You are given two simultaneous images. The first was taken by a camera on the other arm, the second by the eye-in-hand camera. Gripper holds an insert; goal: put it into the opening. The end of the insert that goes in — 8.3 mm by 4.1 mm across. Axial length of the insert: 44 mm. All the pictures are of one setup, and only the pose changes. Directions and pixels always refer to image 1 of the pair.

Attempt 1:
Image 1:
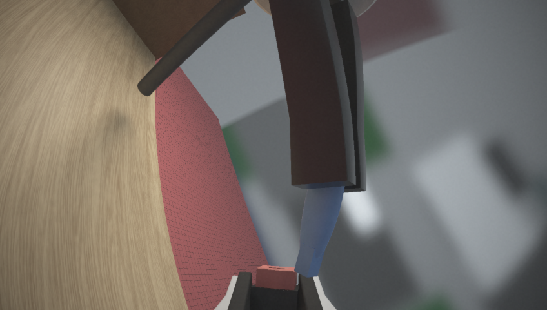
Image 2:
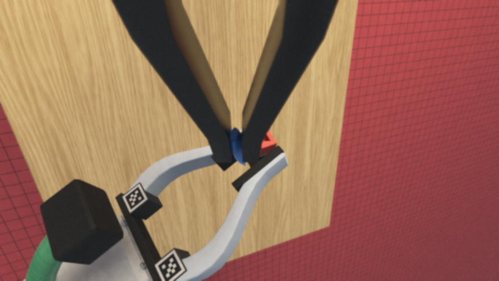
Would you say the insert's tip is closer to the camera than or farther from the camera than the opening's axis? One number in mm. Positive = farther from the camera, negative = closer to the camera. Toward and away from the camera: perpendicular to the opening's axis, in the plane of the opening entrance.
-22
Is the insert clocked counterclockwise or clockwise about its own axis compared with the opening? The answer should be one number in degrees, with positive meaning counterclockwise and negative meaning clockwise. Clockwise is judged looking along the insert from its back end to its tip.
-33
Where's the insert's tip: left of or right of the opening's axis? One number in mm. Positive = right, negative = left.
10

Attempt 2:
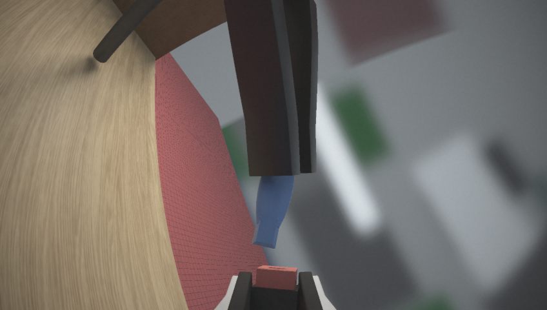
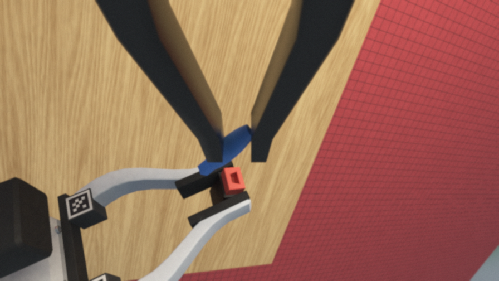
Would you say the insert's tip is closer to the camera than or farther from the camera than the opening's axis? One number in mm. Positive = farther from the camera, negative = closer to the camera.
-23
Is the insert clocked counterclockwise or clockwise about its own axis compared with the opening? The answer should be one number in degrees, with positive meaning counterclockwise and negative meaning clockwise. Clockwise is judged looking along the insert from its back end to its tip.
14
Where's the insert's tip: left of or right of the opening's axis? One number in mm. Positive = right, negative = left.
-6

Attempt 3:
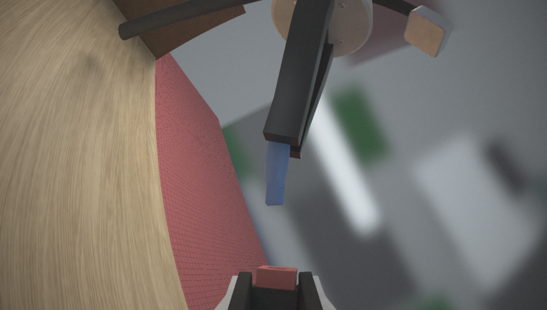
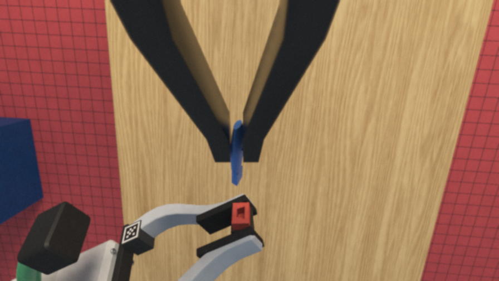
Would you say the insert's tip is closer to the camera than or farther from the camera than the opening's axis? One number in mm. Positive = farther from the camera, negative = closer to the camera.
1
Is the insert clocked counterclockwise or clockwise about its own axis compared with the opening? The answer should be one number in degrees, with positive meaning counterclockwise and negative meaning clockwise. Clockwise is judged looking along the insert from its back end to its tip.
-20
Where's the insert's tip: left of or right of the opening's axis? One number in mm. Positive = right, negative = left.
-4

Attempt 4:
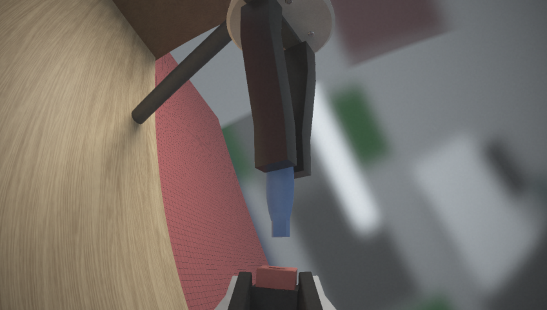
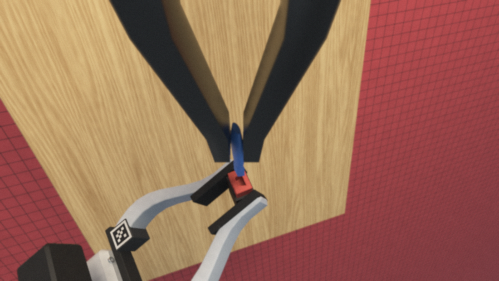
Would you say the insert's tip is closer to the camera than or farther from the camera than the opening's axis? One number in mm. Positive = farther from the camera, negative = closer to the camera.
0
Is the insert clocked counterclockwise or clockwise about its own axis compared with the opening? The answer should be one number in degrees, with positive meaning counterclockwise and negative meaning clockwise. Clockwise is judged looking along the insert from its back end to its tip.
2
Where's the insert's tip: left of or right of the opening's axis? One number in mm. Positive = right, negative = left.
0
